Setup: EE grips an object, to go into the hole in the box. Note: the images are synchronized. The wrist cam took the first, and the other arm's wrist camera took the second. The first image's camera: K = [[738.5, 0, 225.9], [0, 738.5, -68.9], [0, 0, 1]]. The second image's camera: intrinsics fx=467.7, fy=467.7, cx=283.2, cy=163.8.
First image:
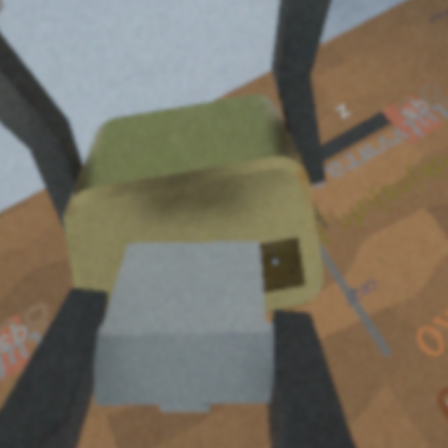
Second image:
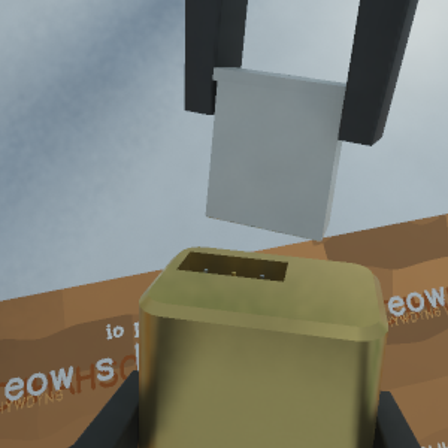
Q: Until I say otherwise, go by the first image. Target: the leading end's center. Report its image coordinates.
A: (194, 267)
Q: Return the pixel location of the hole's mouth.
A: (243, 271)
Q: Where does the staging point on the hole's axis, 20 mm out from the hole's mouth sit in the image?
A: (253, 337)
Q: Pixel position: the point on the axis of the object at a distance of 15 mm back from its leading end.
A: (188, 319)
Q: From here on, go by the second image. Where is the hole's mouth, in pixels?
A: (234, 265)
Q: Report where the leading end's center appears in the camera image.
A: (268, 221)
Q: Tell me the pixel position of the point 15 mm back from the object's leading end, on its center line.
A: (278, 140)
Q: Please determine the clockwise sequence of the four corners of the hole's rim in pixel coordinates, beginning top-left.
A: (190, 251), (288, 262), (283, 281), (176, 269)
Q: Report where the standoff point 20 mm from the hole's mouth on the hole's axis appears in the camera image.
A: (239, 172)
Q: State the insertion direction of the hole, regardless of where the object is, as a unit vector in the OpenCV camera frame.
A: [-0.07, 0.97, 0.22]
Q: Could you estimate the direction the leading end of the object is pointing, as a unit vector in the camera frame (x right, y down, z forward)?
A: [-0.12, 0.96, 0.24]
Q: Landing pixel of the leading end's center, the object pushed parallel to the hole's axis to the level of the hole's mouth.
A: (263, 291)
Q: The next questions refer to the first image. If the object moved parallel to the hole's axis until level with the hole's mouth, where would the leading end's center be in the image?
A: (193, 229)
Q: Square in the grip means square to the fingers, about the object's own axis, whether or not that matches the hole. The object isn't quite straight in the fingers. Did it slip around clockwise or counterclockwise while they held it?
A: It slipped around counterclockwise, 7 degrees.
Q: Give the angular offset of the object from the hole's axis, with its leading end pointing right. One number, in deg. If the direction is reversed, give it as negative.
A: 3
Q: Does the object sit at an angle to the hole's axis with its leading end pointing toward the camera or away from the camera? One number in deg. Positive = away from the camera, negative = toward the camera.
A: 1
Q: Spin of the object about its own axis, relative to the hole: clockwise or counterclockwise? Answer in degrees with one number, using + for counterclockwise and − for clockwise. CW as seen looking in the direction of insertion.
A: -8
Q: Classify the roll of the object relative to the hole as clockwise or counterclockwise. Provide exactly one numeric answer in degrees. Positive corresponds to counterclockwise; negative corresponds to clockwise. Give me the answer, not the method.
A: -8
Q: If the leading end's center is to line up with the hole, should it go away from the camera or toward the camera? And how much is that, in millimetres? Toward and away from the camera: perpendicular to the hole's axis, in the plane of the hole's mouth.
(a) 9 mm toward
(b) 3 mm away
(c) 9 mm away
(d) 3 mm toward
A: c
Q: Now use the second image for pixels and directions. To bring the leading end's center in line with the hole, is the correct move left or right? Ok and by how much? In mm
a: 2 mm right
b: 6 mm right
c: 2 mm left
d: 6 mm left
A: d
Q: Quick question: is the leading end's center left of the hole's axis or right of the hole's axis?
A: right
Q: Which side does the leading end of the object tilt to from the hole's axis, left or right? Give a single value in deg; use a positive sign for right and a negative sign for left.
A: -3
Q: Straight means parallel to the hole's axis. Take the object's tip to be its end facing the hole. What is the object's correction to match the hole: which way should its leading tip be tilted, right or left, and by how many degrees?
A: Right, 3 degrees
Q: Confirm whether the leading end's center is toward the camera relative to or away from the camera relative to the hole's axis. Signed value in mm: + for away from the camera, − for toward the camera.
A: -10
